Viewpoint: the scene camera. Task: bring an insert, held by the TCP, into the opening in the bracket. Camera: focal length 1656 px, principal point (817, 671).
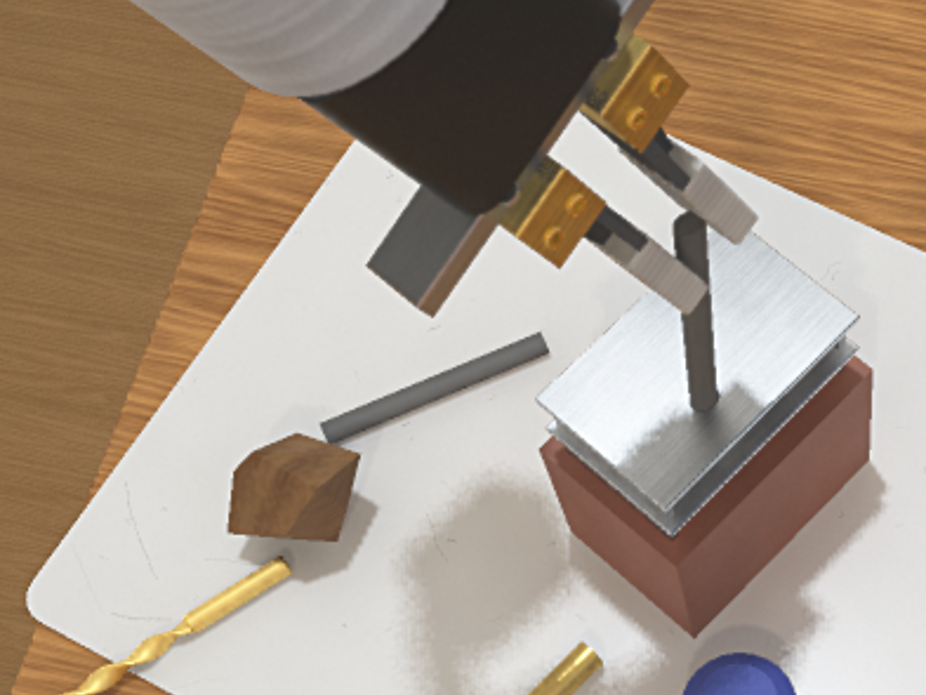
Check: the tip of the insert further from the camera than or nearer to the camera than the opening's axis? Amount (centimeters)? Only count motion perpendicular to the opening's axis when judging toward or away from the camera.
0.12 cm nearer
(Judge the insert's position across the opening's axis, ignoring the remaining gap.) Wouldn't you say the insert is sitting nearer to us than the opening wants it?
Yes
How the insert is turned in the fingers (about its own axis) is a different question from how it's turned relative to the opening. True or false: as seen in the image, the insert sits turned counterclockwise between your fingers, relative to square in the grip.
False
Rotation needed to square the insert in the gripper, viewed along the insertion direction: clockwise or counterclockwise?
Counterclockwise
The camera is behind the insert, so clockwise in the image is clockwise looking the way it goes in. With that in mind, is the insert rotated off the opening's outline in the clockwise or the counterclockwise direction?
It's rotated off in the clockwise direction.
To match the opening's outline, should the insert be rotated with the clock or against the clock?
against
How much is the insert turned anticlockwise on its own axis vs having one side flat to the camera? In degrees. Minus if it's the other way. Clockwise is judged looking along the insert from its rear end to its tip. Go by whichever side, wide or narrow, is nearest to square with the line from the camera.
32.6
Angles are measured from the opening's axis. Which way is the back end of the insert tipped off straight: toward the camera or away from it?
The back end is tipped away from the camera.
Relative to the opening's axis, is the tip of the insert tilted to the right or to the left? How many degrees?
2.4 degrees left
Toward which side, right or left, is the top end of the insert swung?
right
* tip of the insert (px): (703, 399)
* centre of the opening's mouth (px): (705, 399)
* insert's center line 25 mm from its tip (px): (699, 351)
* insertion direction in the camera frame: [0.01, 0.31, 0.95]
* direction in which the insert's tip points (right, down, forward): [-0.02, 0.35, 0.94]
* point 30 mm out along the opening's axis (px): (696, 346)
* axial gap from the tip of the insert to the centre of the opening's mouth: 0.25 cm
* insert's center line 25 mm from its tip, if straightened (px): (696, 355)
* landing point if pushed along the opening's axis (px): (704, 403)
